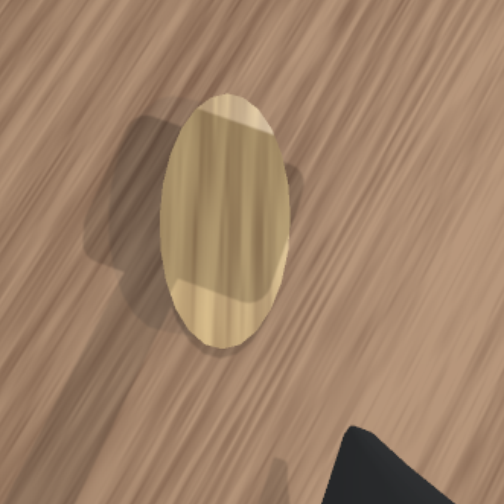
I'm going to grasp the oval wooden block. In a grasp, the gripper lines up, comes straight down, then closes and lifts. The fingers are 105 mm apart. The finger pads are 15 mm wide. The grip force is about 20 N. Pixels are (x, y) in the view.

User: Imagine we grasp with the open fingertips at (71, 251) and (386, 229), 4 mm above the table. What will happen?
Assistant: It's held firmly, and lifts cleanly.
